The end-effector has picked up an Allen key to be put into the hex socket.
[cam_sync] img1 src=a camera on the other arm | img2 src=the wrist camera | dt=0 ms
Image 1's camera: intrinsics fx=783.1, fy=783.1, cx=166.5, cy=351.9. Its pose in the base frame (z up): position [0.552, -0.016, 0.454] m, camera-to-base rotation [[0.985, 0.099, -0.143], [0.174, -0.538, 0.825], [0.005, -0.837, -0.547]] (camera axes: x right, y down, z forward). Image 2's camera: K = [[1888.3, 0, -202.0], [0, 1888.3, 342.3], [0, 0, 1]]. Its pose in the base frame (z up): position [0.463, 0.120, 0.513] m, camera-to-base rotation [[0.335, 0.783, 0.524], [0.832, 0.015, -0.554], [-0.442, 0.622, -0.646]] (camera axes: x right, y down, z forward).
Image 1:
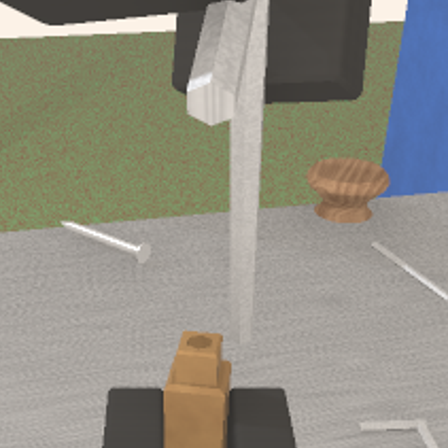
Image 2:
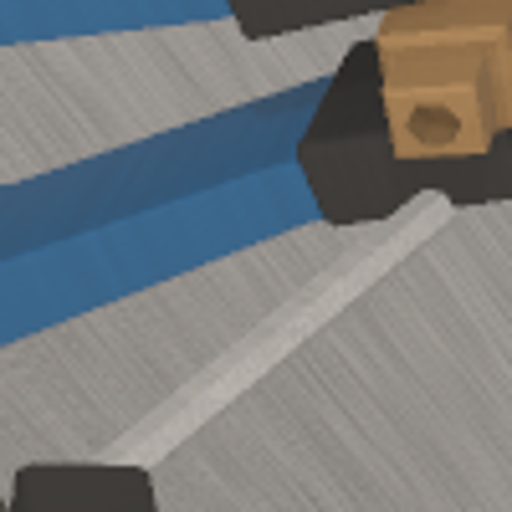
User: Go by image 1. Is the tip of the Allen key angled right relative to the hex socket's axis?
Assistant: yes
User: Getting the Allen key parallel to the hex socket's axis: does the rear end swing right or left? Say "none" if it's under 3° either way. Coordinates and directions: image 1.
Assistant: none
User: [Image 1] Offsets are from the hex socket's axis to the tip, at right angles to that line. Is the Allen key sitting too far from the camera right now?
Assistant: No
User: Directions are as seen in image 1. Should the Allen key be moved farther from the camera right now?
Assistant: Yes
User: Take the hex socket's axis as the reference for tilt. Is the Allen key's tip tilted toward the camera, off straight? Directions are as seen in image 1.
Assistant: No.
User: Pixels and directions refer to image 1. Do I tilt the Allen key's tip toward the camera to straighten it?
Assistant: Yes.
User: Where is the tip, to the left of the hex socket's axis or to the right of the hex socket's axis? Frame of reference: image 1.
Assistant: right
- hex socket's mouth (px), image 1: [199, 342]
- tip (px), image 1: [241, 335]
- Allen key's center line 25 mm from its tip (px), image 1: [244, 223]
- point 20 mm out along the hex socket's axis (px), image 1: [204, 215]
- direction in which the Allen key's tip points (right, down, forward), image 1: [0.07, 0.51, 0.86]
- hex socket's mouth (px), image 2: [433, 125]
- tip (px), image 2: [439, 206]
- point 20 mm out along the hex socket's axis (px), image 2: [373, 286]
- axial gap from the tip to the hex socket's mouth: 1.9 mm
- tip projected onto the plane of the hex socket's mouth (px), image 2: [444, 192]
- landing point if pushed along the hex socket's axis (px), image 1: [240, 346]
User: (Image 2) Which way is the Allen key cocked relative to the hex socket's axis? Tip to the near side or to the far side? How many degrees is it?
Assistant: near side, 12°
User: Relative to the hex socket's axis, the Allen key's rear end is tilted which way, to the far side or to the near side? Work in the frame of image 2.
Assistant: far side
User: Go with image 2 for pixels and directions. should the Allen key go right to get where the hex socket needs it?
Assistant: no
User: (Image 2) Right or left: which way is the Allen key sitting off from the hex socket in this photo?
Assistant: right
